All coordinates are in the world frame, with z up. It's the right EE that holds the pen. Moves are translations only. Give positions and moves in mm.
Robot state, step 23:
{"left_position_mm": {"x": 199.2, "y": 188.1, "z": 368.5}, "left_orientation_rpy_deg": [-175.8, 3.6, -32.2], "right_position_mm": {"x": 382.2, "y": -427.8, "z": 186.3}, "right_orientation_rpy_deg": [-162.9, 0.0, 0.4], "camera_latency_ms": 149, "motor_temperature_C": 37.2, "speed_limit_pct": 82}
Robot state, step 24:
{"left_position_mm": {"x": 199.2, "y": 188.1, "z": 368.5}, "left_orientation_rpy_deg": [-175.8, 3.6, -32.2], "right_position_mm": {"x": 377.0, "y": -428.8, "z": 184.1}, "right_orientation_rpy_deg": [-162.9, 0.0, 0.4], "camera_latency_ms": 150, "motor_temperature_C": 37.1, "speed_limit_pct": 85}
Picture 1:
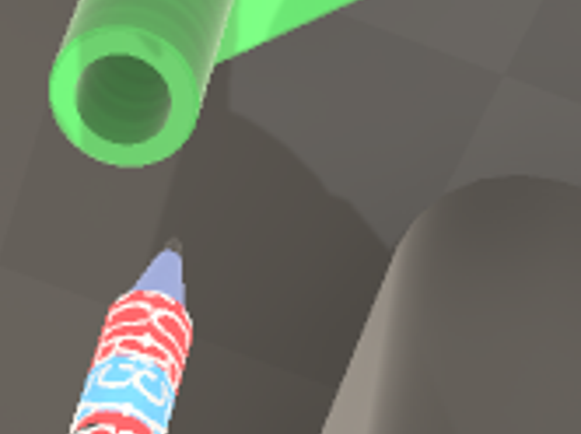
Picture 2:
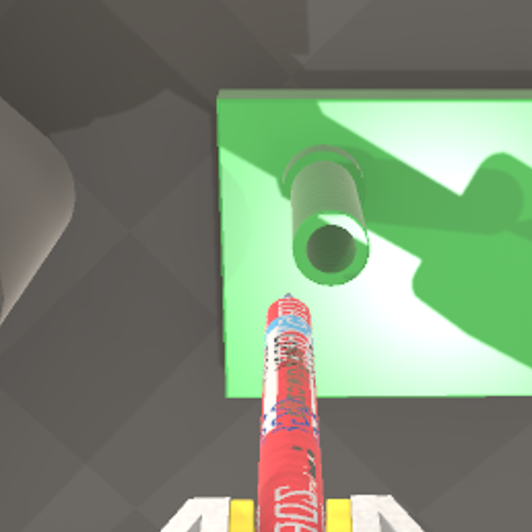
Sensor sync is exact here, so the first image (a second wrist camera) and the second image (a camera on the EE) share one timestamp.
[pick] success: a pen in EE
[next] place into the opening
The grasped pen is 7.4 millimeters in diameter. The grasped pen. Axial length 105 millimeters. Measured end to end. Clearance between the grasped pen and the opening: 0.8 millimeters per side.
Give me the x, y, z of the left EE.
{"x": 199.2, "y": 188.1, "z": 368.5}
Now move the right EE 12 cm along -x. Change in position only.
{"x": -120.0, "y": 0.0, "z": 0.0}
